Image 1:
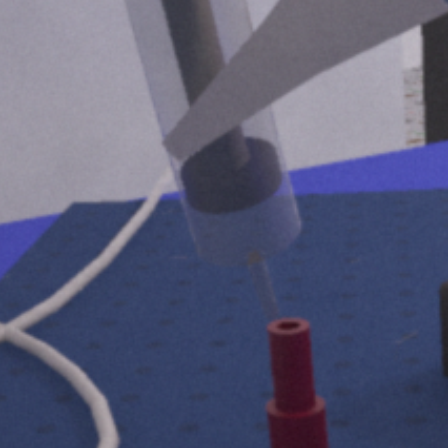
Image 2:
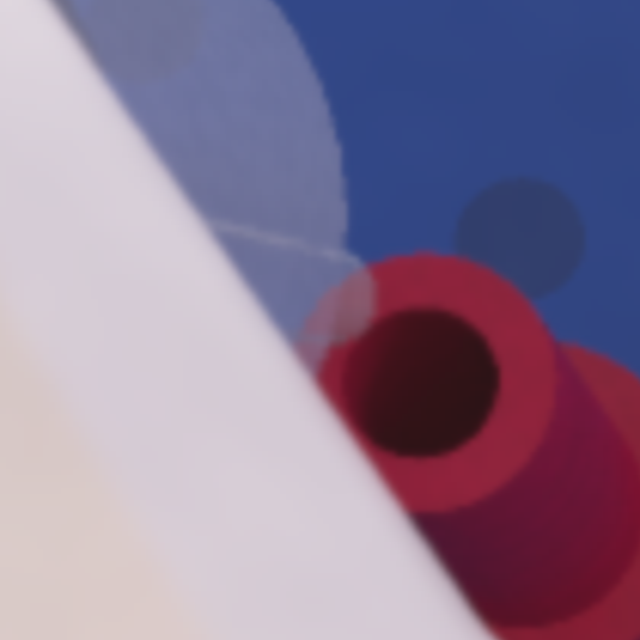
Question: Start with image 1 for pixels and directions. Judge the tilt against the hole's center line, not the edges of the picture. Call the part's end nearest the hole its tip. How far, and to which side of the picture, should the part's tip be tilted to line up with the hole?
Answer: 10° to the left
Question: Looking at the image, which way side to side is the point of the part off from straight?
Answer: Right
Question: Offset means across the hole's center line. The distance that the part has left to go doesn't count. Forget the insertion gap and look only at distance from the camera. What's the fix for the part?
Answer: Move it toward the camera.
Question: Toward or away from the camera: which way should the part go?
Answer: Toward the camera
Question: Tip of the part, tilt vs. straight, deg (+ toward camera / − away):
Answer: -15°
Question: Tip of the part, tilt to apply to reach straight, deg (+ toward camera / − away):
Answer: 15°
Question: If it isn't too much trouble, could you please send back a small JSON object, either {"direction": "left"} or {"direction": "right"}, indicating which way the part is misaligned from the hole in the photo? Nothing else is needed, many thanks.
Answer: {"direction": "left"}
